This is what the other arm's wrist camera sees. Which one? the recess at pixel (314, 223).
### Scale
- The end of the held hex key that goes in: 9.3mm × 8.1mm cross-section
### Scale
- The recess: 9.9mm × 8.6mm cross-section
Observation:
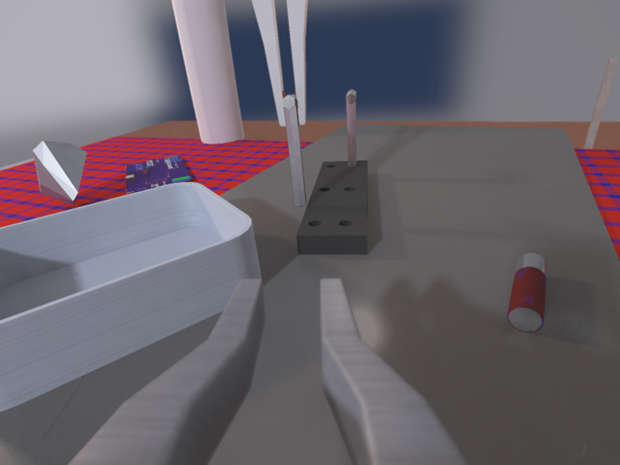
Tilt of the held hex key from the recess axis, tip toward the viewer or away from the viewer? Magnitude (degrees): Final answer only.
toward, 7°
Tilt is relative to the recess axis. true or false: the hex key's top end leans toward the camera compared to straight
false
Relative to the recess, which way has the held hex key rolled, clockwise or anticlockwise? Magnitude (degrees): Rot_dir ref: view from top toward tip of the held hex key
Unclear from this view: somewhere between 16° clockwise and 22° anticlockwise. I'd look again from closer, or from another side.
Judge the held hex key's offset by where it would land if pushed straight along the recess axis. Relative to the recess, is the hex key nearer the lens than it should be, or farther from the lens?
Farther
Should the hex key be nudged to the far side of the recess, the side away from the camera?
No
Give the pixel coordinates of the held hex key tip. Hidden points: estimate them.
(301, 205)
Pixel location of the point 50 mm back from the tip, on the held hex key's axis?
(293, 137)
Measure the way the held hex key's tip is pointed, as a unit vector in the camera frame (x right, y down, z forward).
[0.09, 0.93, 0.36]
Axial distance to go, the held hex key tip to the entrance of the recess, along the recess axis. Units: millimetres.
1.6 mm
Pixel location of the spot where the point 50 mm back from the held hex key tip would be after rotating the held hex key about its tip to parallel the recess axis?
(294, 138)
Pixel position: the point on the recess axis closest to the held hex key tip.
(314, 221)
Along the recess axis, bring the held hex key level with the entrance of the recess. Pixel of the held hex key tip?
(301, 207)
